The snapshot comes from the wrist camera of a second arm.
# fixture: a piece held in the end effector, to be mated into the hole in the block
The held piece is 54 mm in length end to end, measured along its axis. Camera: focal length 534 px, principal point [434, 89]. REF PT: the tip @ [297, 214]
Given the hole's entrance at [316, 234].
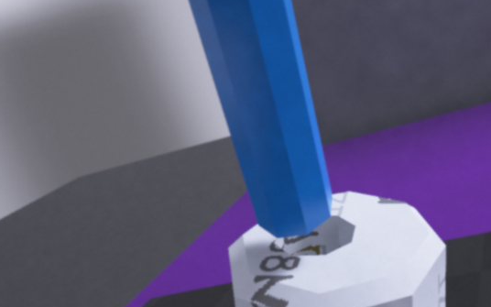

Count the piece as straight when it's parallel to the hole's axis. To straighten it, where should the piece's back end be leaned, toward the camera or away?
It should be leaned away from the camera.

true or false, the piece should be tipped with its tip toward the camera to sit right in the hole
true

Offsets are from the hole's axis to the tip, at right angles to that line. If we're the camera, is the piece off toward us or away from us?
toward us

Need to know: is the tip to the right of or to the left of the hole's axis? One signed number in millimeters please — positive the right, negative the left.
-2.2

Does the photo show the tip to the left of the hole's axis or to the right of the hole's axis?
Left

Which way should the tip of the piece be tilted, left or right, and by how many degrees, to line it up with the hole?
Left, 7.3 degrees

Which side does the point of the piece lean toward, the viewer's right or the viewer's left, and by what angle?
The viewer's right, 7.3°
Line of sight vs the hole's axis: 60.0 degrees
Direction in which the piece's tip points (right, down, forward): [0.07, 0.86, 0.50]
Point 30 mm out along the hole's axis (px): [300, 5]
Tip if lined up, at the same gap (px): [314, 201]
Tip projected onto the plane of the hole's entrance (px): [299, 248]
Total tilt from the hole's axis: 14.9 degrees
